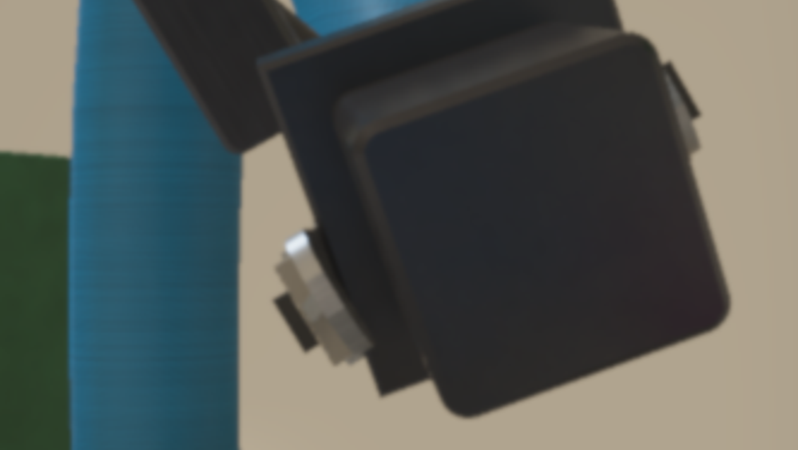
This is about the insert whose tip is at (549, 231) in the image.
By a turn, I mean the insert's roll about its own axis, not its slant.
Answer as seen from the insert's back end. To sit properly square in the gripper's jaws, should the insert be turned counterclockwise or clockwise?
clockwise
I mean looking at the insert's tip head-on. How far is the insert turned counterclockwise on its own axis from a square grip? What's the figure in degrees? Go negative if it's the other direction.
-12
